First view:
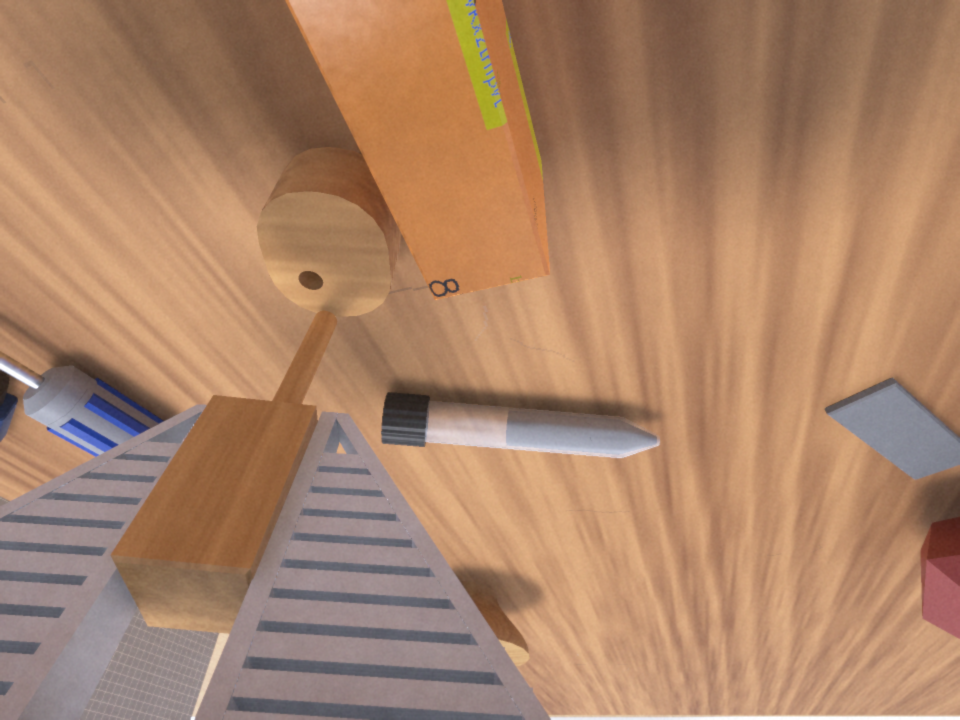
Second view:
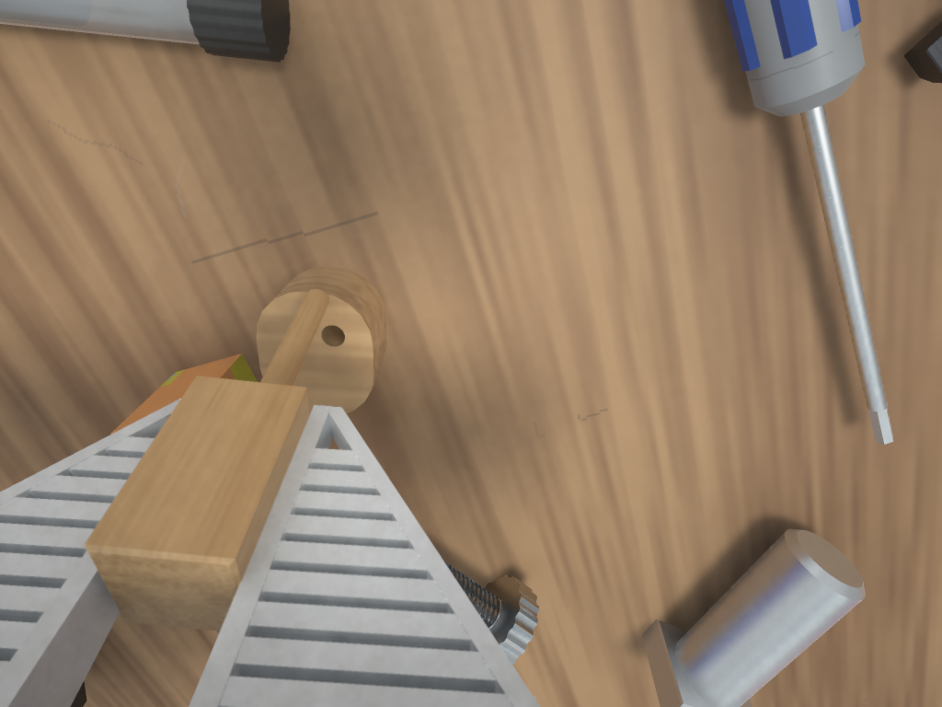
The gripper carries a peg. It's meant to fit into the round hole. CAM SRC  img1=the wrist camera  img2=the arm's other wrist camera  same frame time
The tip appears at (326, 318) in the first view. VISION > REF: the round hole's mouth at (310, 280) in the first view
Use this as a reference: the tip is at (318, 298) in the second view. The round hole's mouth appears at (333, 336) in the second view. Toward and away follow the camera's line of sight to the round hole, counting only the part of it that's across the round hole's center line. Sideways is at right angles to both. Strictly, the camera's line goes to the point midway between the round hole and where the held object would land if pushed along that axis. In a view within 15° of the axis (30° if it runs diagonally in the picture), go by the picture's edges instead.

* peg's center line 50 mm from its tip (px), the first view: (233, 516)
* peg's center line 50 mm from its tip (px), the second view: (218, 504)
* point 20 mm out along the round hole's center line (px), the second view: (304, 383)
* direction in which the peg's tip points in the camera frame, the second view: [0.04, -0.61, 0.79]
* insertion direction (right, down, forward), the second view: [0.04, -0.44, 0.89]
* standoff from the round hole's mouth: 2 mm
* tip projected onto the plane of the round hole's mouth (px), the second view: (320, 295)
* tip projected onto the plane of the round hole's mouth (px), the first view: (328, 313)
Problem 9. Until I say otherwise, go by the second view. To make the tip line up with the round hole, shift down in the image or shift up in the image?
down
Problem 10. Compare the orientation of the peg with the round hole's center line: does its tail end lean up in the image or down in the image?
down
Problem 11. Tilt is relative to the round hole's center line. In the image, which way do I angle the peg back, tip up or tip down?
Tip down
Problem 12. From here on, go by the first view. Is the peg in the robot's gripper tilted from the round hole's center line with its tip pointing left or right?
right
